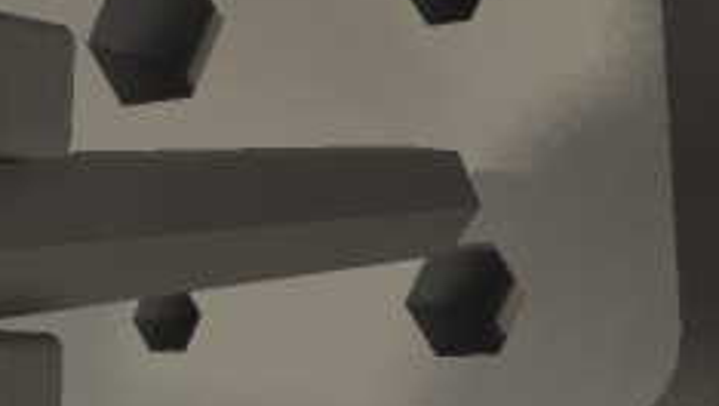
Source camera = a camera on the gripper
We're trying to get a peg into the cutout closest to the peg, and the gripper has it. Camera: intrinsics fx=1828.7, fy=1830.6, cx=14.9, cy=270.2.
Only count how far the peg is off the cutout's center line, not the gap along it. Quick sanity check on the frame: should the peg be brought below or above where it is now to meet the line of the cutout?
Below
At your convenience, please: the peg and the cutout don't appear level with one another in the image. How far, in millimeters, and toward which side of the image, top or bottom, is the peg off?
Toward the top, 9.8 mm
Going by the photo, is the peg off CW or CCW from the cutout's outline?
It's off 11° CW.
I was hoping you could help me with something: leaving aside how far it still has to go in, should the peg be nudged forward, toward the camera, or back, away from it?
back
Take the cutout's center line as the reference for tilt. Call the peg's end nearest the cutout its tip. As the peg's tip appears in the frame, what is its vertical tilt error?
Tip tilted up
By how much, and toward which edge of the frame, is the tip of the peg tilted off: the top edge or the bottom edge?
5° toward the top edge
